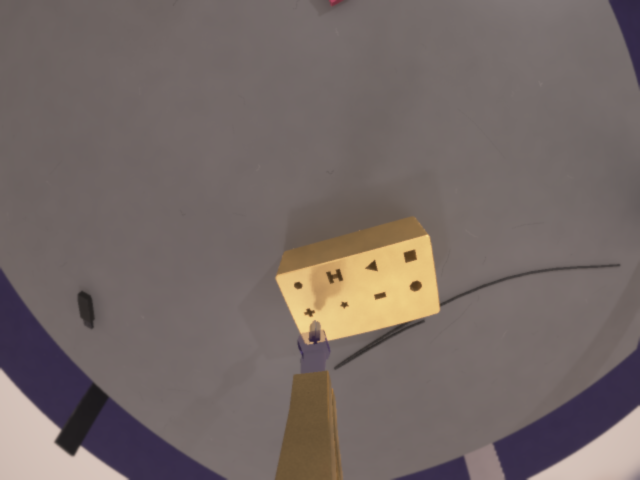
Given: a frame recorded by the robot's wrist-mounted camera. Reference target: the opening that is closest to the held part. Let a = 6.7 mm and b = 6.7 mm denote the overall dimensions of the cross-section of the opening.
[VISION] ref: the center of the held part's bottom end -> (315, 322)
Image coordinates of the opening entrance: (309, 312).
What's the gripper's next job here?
Twist the held part 3.5 deg counterclockwise, as seen from its back end. Shift the held part 4 mm left and 2 mm toward the camera. Then push it straight in.

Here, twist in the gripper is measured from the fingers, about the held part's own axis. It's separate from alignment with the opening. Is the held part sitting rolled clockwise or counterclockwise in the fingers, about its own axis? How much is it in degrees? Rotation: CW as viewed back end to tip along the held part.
Can't tell exactly from this view: probably between 7.0 deg clockwise and 23.0 deg counterclockwise. A closer look or another angle would help.
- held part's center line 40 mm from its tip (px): (312, 369)
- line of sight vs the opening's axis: 37.8 deg
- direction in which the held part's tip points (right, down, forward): [0.02, -0.39, 0.92]
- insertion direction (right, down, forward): [0.04, -0.40, 0.92]
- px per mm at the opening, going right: 1.6
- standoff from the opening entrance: 7 mm
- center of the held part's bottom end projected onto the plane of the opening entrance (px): (316, 315)
